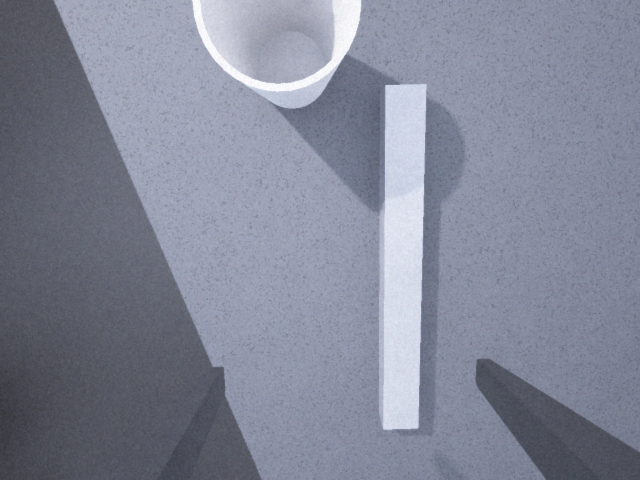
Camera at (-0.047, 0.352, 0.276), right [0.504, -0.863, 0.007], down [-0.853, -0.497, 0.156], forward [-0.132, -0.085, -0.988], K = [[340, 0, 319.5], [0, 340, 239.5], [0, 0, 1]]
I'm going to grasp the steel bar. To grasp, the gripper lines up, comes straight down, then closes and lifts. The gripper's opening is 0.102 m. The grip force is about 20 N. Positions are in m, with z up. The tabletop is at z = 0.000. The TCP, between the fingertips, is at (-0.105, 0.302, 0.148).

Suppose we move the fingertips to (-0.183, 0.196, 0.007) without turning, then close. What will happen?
It swings in the fingers, since they grip too far from its center of mass.

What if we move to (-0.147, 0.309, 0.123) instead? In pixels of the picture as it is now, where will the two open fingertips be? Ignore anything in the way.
(185, 411) and (393, 405)

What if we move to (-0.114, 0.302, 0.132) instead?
(225, 373) and (448, 366)

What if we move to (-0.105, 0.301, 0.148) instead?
(227, 379) and (478, 371)

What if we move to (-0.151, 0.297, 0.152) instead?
(181, 479) and (428, 471)

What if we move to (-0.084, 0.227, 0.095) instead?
(384, 357) and (563, 352)

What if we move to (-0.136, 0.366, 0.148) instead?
(47, 366) and (301, 358)

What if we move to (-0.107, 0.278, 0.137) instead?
(277, 393) and (506, 386)

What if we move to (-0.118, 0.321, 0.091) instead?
(211, 324) and (390, 319)
